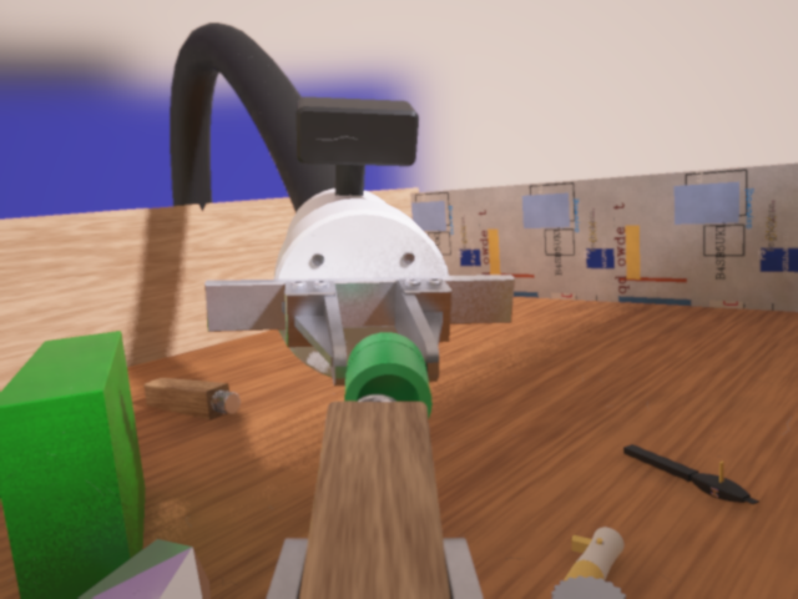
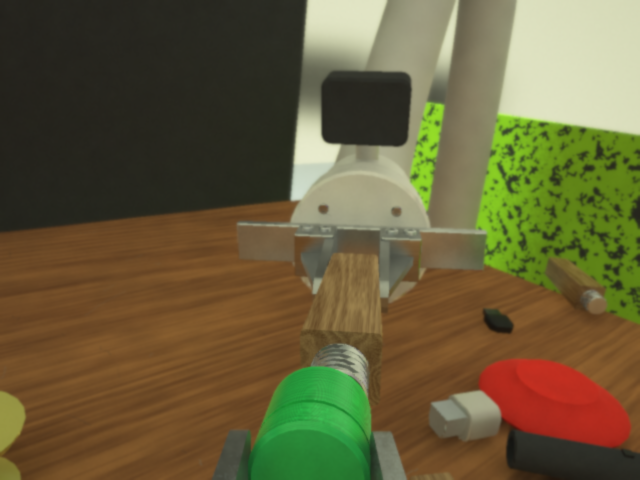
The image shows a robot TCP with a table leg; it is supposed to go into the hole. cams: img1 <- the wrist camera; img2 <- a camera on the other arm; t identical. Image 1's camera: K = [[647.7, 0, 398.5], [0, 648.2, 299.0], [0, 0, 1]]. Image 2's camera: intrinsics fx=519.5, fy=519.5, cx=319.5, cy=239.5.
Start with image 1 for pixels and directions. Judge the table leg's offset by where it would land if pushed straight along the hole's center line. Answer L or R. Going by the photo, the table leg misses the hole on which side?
L
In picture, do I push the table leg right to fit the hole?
Yes
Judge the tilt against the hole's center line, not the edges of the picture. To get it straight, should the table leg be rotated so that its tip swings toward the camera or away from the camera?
Toward the camera
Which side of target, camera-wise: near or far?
Far.
